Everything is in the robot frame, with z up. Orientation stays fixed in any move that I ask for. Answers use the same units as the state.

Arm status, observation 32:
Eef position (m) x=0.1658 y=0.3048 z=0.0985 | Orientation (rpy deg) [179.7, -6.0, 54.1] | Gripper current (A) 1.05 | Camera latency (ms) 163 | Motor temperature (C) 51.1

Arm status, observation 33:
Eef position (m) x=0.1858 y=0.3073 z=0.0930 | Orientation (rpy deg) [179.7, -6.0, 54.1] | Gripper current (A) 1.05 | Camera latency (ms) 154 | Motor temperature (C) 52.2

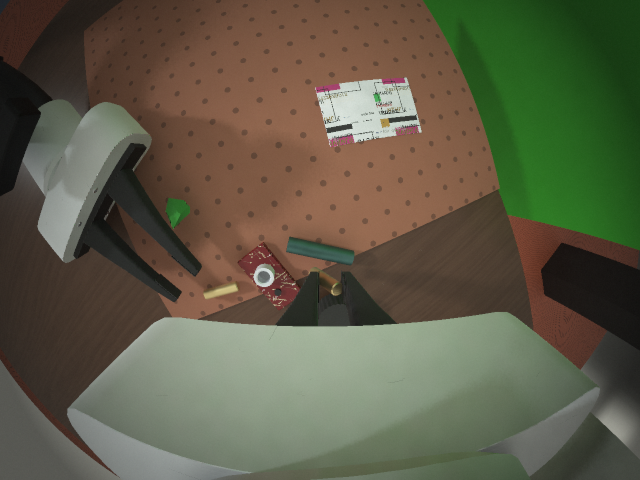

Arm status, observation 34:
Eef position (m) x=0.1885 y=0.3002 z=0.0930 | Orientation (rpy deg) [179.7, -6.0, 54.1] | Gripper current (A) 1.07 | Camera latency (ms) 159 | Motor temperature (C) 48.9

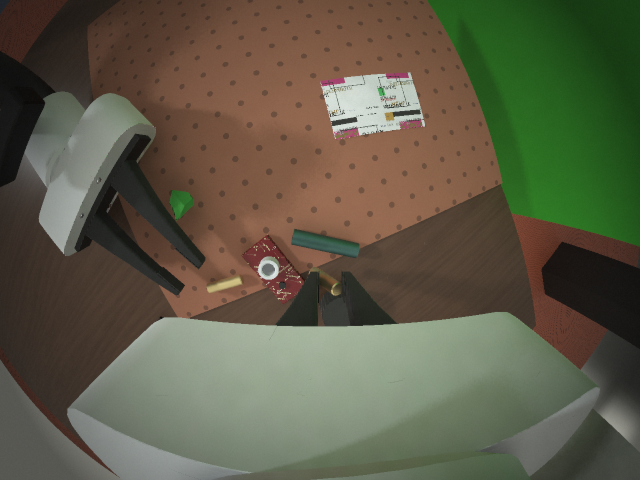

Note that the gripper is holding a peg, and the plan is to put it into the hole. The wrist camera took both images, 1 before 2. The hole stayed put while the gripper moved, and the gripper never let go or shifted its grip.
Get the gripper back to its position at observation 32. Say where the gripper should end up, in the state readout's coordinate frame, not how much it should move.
x=0.1658 y=0.3048 z=0.0985
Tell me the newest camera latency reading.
159 ms
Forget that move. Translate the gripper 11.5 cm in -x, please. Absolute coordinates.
x=0.0735 y=0.3002 z=0.0930
